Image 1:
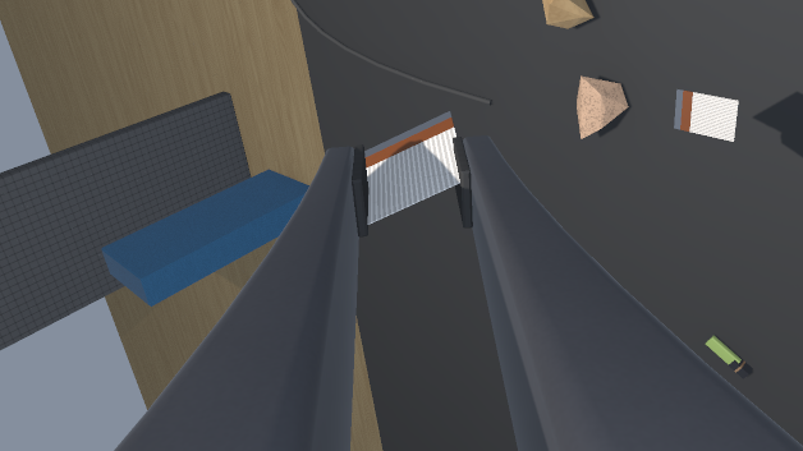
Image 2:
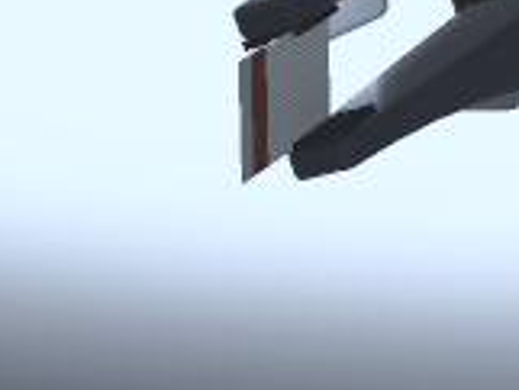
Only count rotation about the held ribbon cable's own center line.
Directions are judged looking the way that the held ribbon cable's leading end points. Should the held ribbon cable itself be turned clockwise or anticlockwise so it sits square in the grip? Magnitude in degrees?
clockwise, 23 deg
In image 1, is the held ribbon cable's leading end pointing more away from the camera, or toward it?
away
